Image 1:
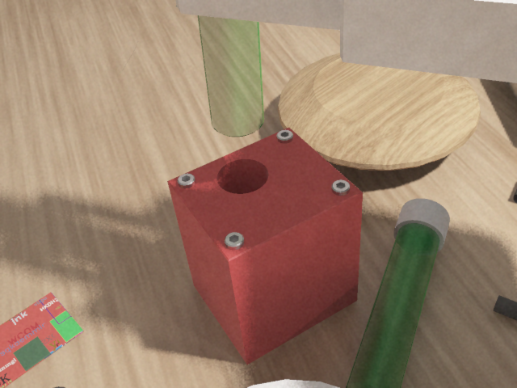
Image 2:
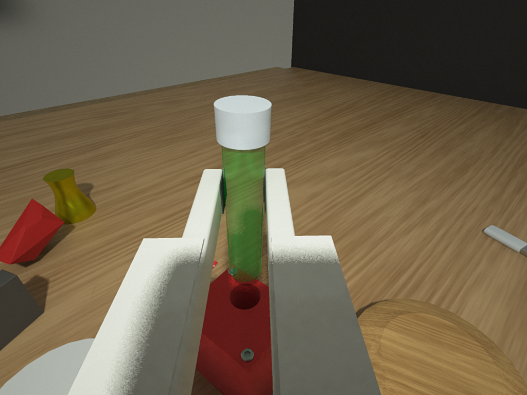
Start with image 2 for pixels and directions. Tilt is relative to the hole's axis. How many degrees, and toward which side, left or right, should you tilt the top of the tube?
2 degrees, left
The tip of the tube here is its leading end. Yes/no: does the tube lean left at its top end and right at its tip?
no
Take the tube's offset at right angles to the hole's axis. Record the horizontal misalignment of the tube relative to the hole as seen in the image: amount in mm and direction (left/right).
1.1 mm right
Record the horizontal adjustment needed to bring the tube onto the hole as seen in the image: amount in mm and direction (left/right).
1.1 mm left
